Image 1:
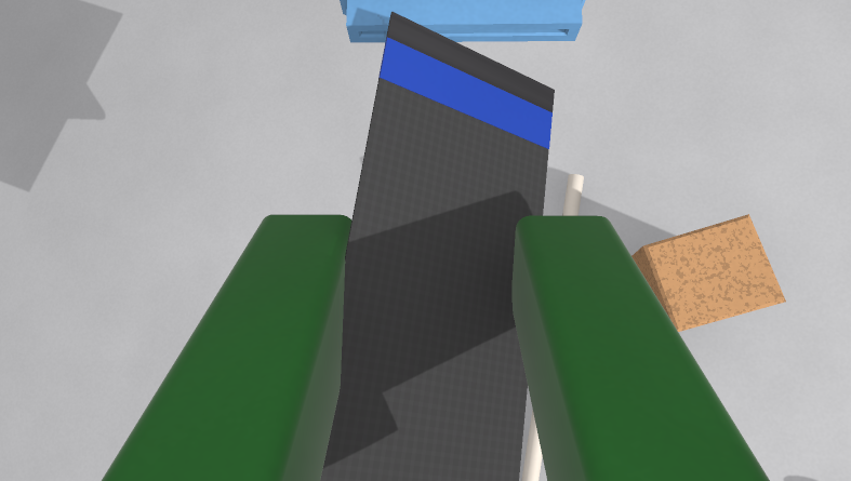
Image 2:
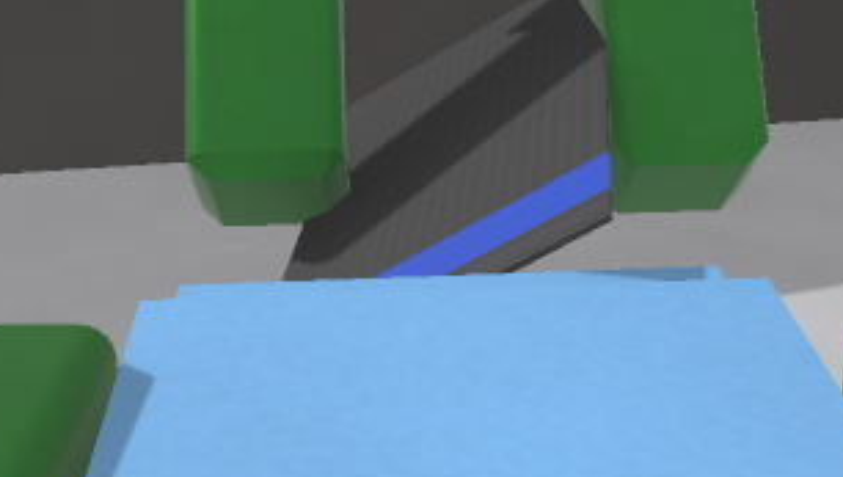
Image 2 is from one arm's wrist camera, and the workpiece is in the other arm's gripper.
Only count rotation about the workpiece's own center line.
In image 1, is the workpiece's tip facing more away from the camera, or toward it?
away
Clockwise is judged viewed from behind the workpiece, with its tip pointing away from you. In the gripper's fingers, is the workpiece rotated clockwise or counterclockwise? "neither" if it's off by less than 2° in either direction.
clockwise
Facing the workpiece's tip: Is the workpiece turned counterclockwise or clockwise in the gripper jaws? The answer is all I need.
counterclockwise
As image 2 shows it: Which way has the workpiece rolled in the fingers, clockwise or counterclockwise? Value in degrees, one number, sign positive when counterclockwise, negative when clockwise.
+31
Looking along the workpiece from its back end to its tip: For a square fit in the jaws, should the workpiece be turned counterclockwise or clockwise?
counterclockwise
